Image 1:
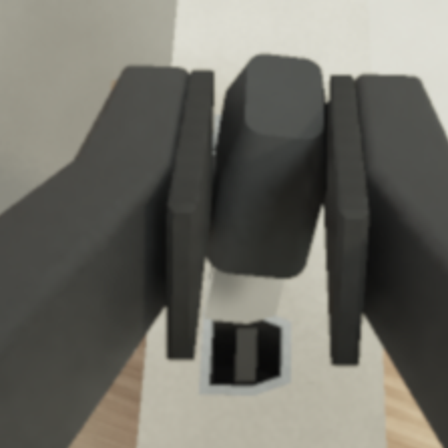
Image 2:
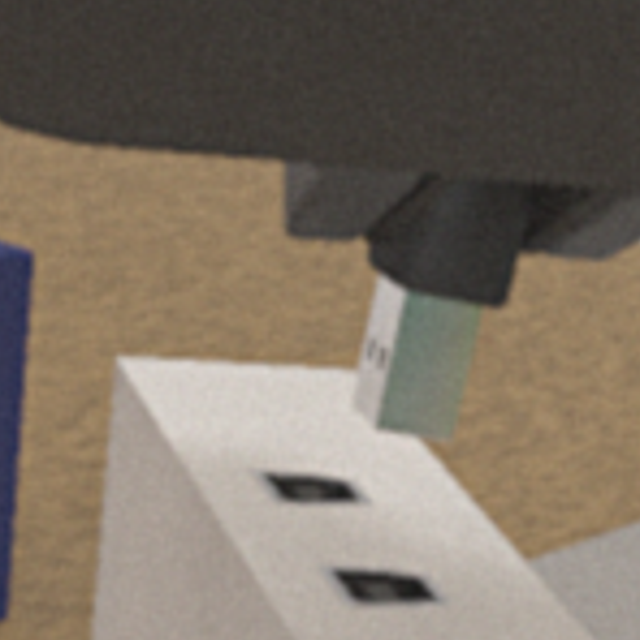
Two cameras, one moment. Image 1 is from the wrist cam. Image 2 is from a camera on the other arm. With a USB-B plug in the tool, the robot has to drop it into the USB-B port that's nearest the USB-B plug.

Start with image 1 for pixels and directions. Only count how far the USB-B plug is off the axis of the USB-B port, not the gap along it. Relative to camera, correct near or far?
Far
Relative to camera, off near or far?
Near
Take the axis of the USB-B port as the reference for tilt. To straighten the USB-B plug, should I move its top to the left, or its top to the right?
Top to the left
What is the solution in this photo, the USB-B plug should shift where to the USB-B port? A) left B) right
B
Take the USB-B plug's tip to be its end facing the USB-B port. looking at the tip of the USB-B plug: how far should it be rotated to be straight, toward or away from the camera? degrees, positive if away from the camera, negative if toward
+3.3°
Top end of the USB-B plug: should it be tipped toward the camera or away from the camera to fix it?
toward
